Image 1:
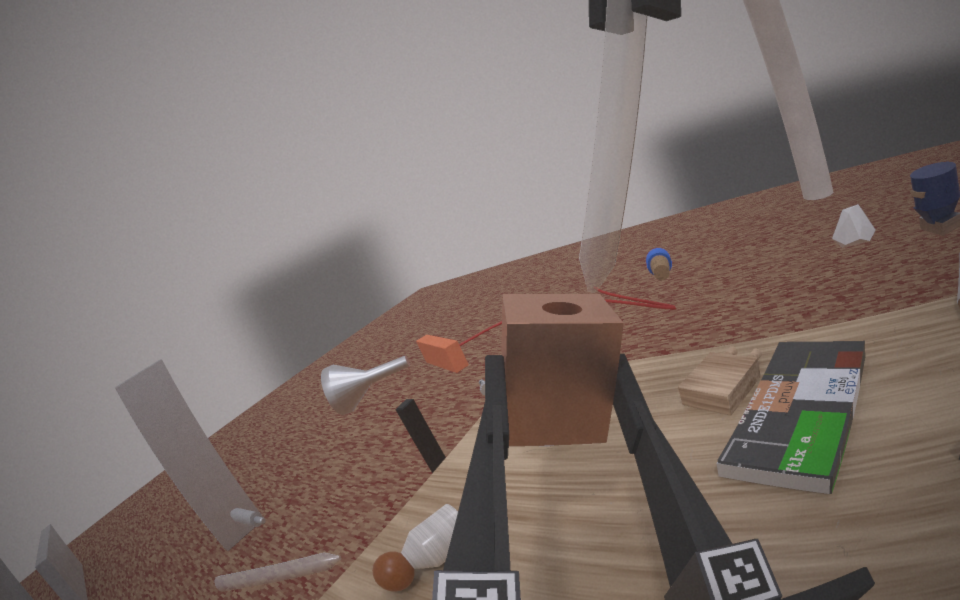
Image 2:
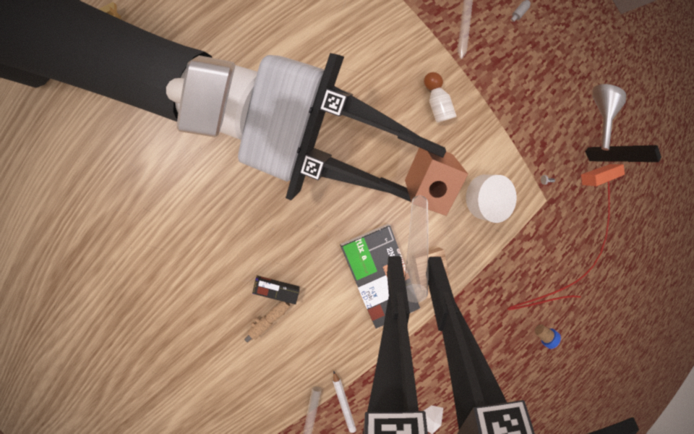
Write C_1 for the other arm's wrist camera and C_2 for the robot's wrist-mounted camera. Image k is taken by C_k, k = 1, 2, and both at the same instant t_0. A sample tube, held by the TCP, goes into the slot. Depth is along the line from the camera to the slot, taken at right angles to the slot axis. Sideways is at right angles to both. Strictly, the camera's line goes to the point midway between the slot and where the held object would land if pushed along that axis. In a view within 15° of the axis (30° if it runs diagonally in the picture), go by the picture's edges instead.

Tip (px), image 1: [592, 290]
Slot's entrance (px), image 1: [562, 308]
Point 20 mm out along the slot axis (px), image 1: [565, 250]
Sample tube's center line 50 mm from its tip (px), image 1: [616, 126]
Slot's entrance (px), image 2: [438, 189]
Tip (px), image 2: [419, 196]
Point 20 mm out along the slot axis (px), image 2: [443, 201]
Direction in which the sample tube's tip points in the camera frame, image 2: [0.21, -0.47, 0.86]
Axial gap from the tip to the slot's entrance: 10.3 mm
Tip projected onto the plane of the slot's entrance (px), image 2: [417, 190]
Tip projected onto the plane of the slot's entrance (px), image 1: [589, 322]
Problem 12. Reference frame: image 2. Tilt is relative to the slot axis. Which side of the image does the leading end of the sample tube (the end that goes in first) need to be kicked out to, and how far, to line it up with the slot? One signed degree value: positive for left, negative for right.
8.5°
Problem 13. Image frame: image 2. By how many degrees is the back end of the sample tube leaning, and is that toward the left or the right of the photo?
8.5°, toward the left.
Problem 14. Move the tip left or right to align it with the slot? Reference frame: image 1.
Left
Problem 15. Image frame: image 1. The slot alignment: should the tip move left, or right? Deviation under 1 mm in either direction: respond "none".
Left
